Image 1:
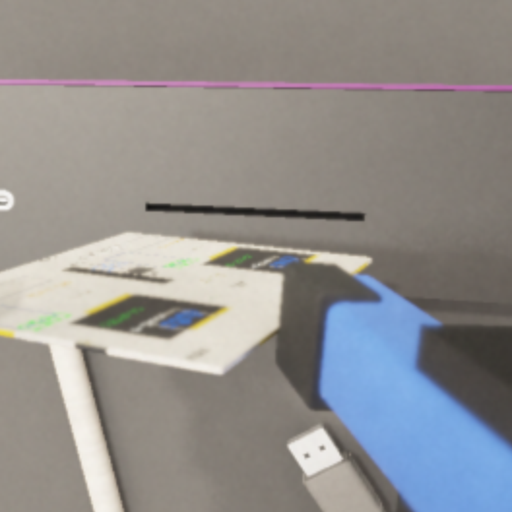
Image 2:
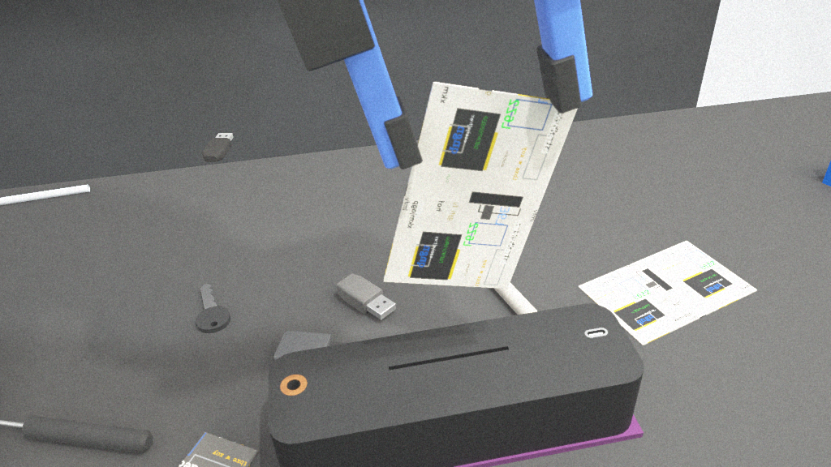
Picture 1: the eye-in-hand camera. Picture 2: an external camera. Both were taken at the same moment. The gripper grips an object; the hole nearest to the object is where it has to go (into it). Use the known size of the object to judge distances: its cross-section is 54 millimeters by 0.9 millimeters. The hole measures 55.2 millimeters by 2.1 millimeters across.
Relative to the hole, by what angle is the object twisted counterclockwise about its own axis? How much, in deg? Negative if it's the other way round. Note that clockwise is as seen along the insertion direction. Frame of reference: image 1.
0
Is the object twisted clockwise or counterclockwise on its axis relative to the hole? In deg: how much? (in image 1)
0°
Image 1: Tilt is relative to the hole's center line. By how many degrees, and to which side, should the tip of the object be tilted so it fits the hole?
16° to the left
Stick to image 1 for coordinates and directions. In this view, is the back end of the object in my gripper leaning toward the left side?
Yes
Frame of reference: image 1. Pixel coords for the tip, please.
(241, 246)
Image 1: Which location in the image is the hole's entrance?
(251, 211)
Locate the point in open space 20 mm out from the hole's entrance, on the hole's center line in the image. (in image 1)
(247, 223)
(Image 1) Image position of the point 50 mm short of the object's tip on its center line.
(144, 289)
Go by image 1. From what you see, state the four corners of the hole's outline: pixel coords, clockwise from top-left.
(146, 203), (364, 212), (363, 221), (146, 211)
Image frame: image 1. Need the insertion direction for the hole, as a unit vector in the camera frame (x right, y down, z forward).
[0.26, -0.26, 0.93]
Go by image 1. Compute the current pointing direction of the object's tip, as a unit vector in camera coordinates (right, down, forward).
[0.51, -0.23, 0.83]
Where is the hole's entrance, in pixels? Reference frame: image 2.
(449, 358)
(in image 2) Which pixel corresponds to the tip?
(446, 284)
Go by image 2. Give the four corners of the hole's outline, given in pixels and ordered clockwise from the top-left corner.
(388, 366), (507, 346), (508, 349), (389, 370)
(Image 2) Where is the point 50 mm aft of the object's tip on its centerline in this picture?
(479, 182)
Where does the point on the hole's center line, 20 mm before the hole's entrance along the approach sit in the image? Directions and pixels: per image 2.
(448, 326)
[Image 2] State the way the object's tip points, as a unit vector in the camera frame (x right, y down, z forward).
[-0.22, 0.81, 0.55]
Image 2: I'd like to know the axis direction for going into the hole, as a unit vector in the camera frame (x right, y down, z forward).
[0.04, 0.80, 0.60]
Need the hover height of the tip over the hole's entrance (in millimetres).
42.5 mm
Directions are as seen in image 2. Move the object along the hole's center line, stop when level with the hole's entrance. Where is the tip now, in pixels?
(448, 355)
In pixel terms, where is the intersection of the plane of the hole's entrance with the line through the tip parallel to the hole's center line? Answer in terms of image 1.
(251, 218)
